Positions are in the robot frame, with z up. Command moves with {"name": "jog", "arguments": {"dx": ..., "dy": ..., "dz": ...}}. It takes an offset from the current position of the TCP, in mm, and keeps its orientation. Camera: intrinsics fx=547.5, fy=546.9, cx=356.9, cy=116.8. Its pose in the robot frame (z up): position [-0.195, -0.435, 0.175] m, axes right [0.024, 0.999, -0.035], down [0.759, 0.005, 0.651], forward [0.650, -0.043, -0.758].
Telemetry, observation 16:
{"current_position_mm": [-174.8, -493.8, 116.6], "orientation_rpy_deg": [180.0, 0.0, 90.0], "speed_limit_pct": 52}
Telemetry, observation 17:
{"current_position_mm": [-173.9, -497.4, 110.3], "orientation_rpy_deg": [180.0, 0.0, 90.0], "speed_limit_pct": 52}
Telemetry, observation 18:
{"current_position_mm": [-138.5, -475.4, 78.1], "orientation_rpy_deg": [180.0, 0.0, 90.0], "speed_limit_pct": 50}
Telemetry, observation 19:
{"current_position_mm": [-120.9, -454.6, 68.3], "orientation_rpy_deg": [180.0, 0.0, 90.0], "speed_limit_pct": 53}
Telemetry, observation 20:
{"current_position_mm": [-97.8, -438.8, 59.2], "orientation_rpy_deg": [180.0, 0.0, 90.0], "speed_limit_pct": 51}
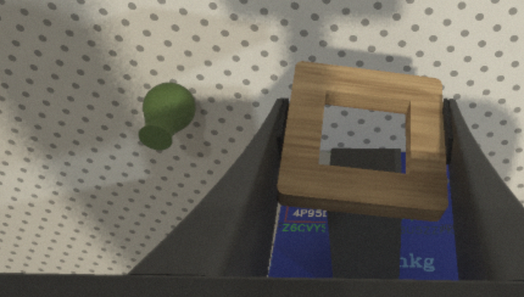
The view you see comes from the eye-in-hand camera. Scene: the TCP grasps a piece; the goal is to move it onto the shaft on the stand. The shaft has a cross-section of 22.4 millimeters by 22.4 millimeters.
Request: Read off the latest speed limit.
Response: 51%
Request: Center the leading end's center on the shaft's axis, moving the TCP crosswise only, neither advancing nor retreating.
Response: {"name": "jog", "arguments": {"dx": 0.0, "dy": 0.0, "dz": -7.9}}
